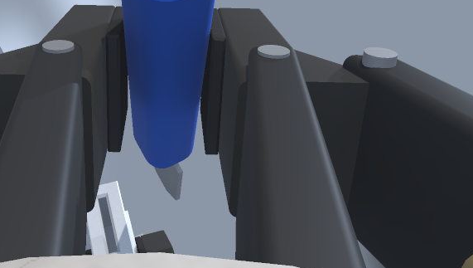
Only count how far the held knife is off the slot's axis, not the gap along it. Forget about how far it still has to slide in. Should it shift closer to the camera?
Yes

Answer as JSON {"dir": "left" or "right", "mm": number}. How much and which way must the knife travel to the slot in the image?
{"dir": "left", "mm": 19.7}

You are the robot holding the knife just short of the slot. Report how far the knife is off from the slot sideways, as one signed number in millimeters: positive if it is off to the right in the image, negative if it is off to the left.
+19.7 mm

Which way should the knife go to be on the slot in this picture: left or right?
left

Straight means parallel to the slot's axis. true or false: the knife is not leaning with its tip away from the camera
false

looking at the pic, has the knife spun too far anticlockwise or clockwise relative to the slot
anticlockwise

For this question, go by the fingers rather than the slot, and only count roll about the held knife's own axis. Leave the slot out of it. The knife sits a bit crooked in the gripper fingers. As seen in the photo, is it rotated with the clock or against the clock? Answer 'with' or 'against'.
against

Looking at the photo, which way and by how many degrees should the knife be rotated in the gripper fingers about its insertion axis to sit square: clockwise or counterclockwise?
clockwise, 29°

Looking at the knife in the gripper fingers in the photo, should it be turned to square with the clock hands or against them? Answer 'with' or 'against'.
with
